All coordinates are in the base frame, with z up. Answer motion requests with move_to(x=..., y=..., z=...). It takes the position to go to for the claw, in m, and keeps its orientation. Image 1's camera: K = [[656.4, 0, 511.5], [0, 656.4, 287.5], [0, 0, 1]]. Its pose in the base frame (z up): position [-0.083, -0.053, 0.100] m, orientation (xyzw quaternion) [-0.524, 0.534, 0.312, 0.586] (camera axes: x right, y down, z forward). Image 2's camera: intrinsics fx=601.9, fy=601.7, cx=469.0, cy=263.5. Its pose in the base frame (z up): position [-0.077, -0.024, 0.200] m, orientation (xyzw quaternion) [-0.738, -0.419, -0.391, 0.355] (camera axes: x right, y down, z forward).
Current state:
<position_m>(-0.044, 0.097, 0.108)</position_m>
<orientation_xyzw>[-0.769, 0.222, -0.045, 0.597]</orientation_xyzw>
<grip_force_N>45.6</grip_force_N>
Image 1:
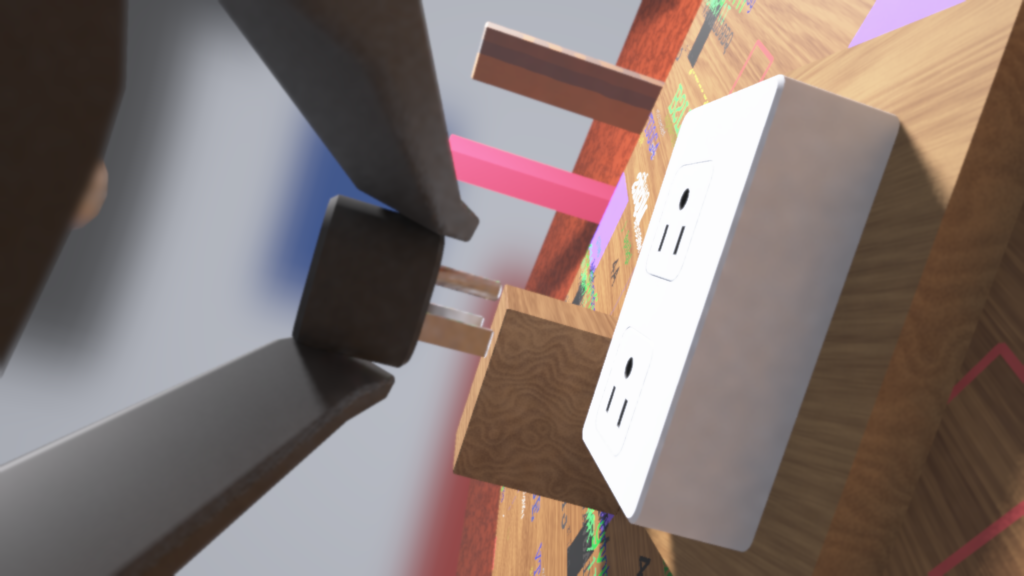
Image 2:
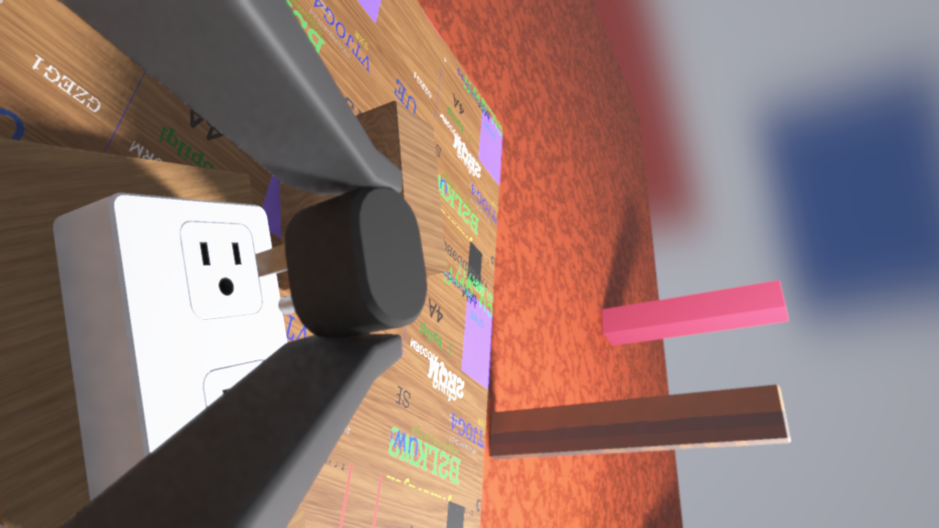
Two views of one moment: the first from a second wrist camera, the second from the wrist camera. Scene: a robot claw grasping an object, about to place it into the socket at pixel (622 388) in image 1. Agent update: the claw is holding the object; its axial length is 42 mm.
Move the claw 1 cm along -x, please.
move_to(x=-0.054, y=0.097, z=0.108)
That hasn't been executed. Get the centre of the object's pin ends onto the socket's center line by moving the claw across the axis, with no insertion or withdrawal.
move_to(x=-0.048, y=0.119, z=0.108)
